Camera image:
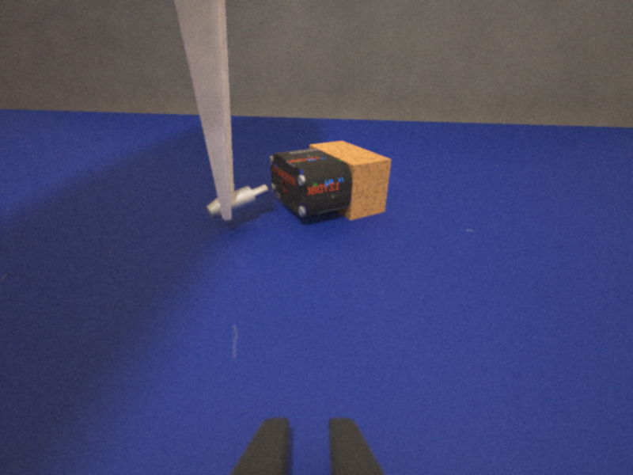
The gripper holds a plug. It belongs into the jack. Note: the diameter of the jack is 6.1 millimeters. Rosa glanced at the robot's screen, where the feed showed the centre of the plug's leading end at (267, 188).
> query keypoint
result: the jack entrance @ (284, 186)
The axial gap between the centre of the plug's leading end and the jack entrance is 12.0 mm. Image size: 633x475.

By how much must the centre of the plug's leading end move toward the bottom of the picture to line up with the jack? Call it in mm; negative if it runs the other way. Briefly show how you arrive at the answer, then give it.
Leading end at (267, 188), jack at (284, 186)
Gap along the axis ≈ 12.0 mm
Pushed straight in, it lands at (285, 185)
Its miss has a component of 1.0 px toward the top of the picture
Scale that way ≈ 1.64 px/mm
Offset = 1.0 / 1.64 = 0.6 mm
Answer: +0.6
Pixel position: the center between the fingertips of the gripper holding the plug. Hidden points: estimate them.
(229, 213)
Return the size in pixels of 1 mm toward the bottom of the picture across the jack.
1.6
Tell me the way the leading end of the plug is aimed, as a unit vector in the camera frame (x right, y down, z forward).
[0.81, -0.43, 0.40]
